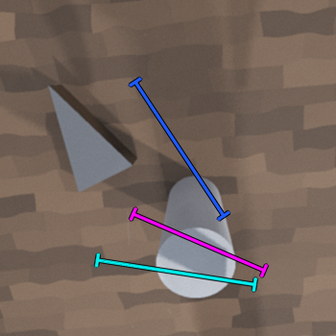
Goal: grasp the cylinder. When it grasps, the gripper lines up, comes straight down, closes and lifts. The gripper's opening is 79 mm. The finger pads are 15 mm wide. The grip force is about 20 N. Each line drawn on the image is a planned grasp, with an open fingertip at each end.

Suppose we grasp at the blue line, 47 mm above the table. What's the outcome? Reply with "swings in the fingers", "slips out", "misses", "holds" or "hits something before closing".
hits something before closing
